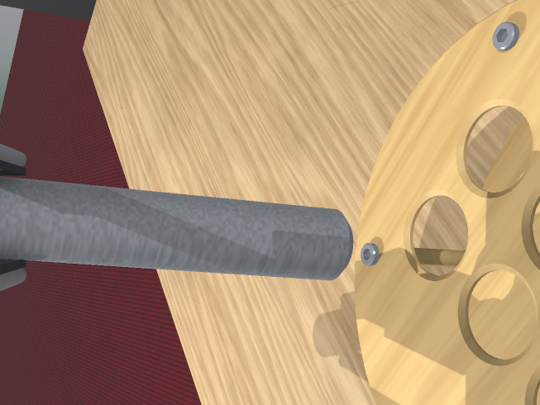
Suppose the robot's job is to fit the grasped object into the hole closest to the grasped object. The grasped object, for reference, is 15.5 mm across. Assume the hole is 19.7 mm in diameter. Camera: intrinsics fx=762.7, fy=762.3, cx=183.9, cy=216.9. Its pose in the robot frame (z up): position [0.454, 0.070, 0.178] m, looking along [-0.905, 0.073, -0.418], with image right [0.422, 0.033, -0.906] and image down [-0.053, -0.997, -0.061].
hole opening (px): (434, 235)
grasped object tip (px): (339, 245)
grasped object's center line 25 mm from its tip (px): (231, 236)
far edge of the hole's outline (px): (407, 233)
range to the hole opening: 19.7 cm
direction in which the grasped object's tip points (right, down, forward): [0.95, 0.08, 0.30]
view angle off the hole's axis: 47°
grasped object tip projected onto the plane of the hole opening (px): (459, 251)
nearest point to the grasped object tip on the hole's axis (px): (318, 227)
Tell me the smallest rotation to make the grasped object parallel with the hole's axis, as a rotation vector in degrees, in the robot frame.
[2, 7, 0]
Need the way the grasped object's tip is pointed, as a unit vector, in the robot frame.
[0.13, -0.03, -0.99]
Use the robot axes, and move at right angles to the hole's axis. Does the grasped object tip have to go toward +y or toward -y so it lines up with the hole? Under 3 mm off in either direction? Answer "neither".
+y
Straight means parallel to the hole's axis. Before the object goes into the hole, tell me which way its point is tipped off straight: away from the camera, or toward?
Toward
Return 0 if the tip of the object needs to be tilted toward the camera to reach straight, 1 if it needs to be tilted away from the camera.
1
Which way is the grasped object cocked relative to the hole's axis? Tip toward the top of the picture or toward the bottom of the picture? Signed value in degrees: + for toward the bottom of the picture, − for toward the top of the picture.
1
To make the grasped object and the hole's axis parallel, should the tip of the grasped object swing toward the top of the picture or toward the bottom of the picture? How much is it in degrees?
1° up
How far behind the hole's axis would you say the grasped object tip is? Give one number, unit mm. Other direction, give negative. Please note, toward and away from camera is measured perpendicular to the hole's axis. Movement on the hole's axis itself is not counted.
-8.4
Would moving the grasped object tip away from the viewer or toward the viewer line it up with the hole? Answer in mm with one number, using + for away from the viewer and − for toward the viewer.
8.4
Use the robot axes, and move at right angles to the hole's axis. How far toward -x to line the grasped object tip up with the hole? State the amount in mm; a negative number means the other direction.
8.2
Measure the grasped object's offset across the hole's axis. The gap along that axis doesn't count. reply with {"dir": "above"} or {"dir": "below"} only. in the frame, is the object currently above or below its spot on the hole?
{"dir": "below"}
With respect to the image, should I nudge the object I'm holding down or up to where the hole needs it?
up
